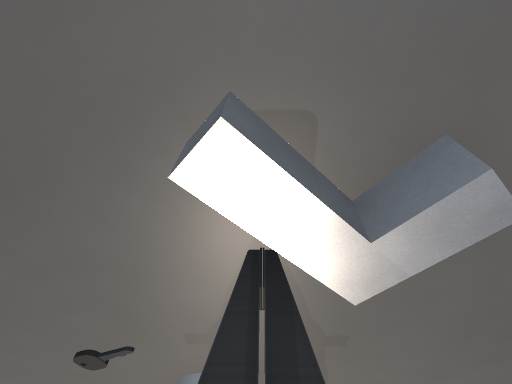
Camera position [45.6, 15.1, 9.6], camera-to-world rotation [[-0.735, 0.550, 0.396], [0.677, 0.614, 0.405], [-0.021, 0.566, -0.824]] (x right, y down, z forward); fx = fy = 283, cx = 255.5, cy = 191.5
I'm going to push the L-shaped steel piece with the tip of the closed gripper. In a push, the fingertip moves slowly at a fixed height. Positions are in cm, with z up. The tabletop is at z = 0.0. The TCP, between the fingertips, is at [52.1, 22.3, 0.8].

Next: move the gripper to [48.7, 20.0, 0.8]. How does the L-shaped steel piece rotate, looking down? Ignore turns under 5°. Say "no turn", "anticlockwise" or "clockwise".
clockwise
